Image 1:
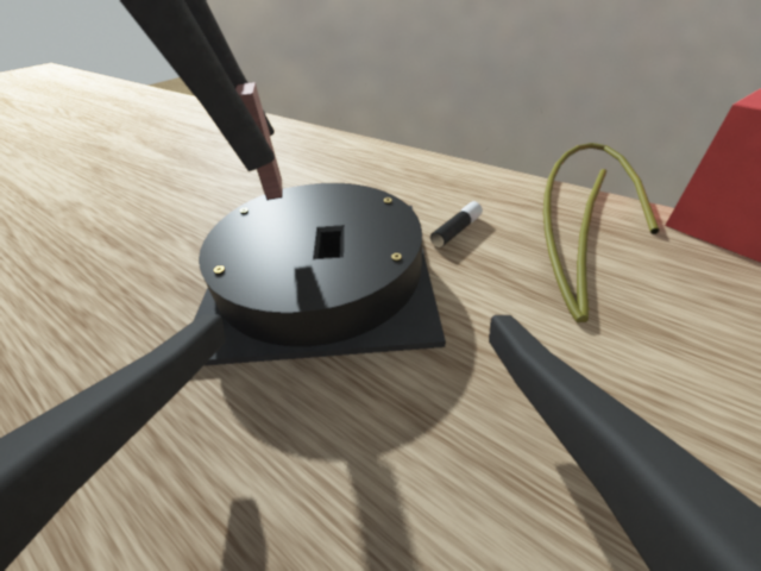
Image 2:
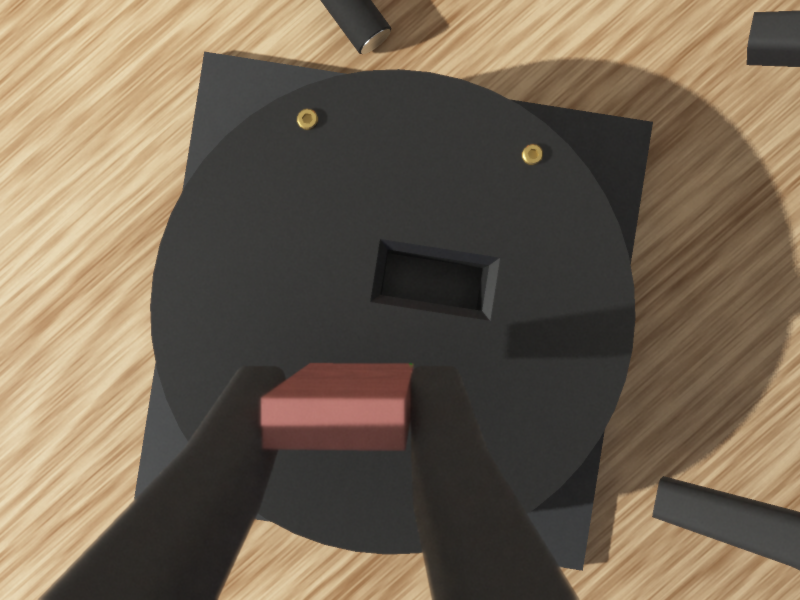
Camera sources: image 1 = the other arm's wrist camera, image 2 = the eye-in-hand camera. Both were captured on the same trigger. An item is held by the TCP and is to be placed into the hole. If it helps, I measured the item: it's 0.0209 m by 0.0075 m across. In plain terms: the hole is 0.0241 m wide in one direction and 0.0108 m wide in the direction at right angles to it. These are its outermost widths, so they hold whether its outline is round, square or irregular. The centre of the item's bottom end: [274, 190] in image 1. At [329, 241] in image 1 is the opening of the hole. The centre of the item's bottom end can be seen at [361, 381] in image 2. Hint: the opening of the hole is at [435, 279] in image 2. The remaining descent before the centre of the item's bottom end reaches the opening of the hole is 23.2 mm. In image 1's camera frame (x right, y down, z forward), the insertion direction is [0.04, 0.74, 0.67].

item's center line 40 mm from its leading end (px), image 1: [247, 99]
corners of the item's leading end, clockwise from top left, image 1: [267, 182], [282, 180], [282, 198], [266, 201]
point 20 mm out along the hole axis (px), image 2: [439, 276]
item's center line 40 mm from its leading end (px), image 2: [336, 419]
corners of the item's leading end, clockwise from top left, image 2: [310, 363], [413, 363], [413, 400], [310, 400]
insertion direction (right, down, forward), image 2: [0.00, 0.00, 1.00]
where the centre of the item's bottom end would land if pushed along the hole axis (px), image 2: [366, 371]
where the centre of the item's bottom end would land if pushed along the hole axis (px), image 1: [285, 230]
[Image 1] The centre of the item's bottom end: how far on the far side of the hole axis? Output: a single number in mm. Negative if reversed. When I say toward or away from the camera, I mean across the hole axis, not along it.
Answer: 16.9
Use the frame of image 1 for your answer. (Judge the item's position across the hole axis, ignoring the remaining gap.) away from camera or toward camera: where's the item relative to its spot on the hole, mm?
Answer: away from camera, 16.9 mm
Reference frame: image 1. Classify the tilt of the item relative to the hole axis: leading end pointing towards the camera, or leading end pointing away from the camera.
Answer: towards
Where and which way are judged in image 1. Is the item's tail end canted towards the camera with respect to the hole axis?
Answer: no
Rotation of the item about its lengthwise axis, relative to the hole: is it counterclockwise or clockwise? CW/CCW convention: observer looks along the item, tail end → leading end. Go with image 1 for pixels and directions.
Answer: counterclockwise
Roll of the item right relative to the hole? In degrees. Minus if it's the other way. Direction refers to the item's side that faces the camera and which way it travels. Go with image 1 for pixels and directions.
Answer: 9
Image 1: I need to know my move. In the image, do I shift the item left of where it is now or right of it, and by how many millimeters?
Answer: Right of it, 20.4 mm
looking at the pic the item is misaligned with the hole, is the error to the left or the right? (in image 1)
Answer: to the left
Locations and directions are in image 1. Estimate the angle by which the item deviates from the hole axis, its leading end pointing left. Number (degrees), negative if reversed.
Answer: -2
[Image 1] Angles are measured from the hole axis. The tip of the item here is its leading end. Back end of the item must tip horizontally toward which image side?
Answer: Right
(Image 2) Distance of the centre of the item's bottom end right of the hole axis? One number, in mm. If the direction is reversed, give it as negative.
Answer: -15.8
